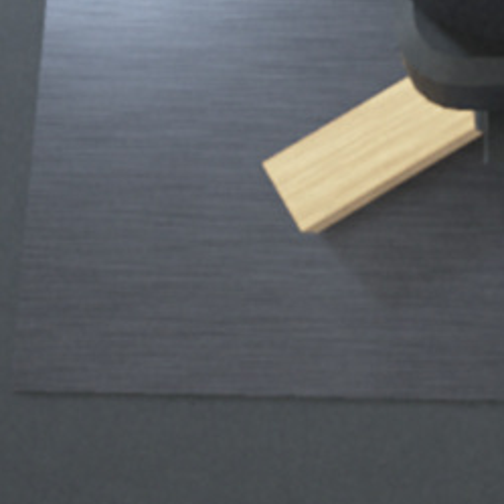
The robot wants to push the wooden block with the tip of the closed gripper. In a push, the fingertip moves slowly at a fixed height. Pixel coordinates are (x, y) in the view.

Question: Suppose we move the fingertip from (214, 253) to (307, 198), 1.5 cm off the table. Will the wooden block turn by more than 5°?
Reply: No.
